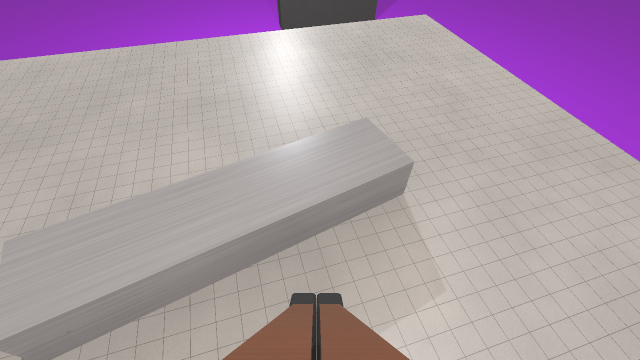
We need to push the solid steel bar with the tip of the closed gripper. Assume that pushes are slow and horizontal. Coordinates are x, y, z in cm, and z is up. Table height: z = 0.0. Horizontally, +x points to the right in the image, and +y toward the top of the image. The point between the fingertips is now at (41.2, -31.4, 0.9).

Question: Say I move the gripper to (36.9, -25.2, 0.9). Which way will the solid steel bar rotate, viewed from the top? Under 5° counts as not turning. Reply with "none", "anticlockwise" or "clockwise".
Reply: anticlockwise

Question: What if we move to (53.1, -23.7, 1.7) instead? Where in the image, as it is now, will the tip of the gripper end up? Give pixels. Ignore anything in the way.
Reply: (534, 159)

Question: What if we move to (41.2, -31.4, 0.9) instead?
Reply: (316, 307)
